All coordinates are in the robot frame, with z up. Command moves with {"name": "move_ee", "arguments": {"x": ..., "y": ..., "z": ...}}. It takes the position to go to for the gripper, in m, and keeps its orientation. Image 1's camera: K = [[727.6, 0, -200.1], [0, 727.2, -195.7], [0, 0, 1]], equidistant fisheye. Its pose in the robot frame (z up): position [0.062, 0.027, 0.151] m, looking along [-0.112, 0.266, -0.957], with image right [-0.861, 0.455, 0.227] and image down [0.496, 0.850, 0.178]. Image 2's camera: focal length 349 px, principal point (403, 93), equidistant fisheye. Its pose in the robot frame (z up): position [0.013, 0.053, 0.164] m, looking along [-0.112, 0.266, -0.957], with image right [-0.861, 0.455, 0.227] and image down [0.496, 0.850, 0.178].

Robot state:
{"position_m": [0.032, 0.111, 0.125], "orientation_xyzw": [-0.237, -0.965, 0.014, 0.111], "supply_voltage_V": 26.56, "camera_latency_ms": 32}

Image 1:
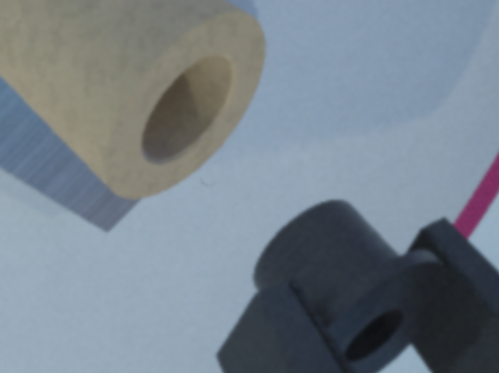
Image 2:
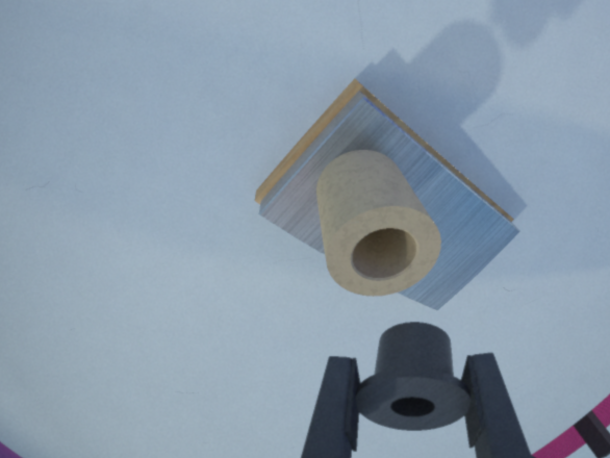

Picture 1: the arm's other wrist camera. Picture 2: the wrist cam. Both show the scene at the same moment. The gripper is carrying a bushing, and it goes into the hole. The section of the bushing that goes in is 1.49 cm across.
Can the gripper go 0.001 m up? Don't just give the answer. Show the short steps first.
Now at [0.032, 0.111, 0.125]
Move by [0.000, 0.000, 0.001]
x: 0.032 + 0.000 = 0.032
y: 0.111 + 0.000 = 0.111
z: 0.125 + 0.001 = 0.126
Final answer: {"name": "move_ee", "arguments": {"x": 0.032, "y": 0.111, "z": 0.126}}

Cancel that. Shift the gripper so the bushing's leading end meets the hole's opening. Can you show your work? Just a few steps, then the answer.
Now at [0.032, 0.111, 0.125]
Move by [-0.002, -0.007, -0.025]
x: 0.032 - 0.002 = 0.030
y: 0.111 - 0.007 = 0.104
z: 0.125 - 0.025 = 0.100
Final answer: {"name": "move_ee", "arguments": {"x": 0.030, "y": 0.104, "z": 0.100}}
